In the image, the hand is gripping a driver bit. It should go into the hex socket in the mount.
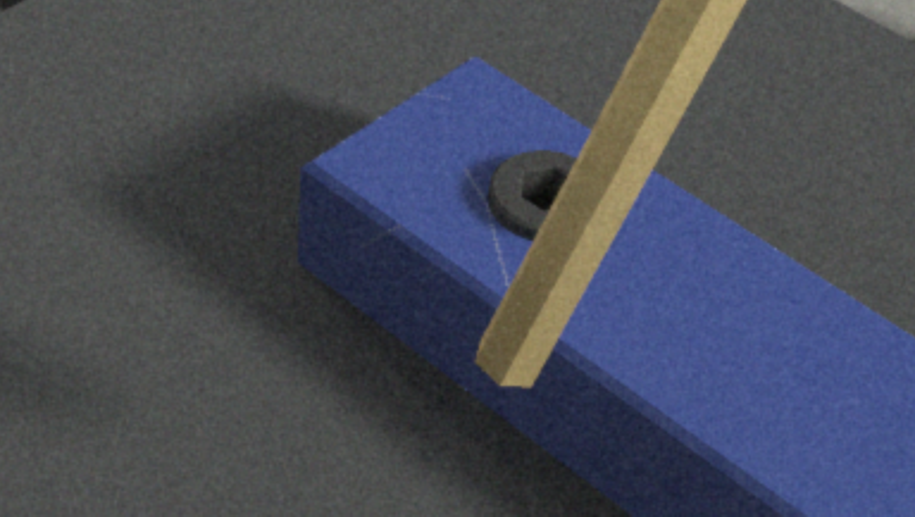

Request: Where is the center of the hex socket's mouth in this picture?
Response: [548, 187]

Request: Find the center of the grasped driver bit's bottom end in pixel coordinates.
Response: [504, 365]

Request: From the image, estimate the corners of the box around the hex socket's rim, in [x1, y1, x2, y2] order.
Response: [518, 167, 578, 208]

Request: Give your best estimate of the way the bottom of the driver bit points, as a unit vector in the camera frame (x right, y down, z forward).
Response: [-0.33, 0.78, 0.53]

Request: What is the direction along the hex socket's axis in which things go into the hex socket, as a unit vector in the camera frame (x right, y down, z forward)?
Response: [-0.04, 0.80, 0.60]

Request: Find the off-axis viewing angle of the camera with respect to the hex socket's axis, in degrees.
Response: 47.3 degrees

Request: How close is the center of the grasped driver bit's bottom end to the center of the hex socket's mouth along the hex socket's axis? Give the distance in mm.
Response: 8 mm

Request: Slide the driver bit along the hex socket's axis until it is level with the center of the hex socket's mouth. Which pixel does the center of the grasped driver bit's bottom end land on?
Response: [497, 422]

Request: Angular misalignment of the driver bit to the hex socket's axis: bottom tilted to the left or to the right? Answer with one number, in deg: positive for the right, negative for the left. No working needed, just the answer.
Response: -16.3

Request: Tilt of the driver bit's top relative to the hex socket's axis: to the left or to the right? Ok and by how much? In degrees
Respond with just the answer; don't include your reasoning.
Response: right, 16.3 degrees

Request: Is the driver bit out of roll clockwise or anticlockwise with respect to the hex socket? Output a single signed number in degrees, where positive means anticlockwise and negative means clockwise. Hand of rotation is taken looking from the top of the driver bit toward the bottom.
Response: 0.0

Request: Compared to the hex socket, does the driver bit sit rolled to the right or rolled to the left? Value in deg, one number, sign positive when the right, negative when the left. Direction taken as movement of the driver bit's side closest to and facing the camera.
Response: 0.0

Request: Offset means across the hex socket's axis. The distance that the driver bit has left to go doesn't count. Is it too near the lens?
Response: Yes

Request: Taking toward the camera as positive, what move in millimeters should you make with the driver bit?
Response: -32 mm

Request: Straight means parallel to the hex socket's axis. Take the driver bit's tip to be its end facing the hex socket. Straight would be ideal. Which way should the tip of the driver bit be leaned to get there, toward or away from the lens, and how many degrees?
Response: Away from the lens, 5.1°

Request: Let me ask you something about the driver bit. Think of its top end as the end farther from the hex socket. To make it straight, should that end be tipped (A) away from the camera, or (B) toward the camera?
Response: B
